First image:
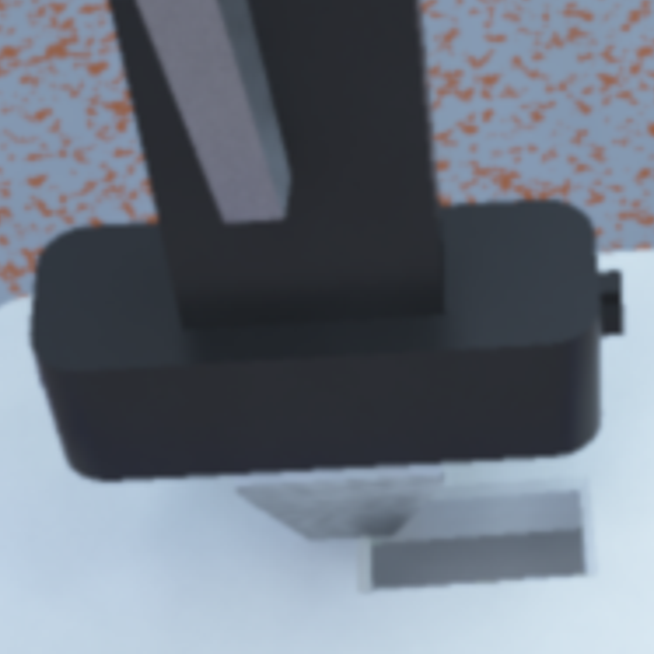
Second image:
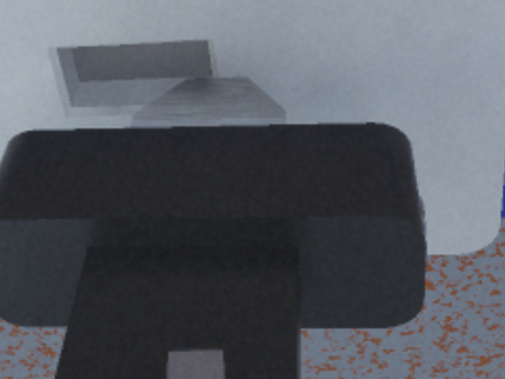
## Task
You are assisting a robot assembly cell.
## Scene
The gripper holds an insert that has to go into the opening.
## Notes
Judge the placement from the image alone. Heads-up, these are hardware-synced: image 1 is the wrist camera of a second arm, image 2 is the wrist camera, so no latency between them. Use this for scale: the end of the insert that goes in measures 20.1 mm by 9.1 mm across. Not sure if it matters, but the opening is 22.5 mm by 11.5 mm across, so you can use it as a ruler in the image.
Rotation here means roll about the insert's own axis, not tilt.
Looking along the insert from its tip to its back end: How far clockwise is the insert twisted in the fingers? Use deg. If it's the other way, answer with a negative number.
6
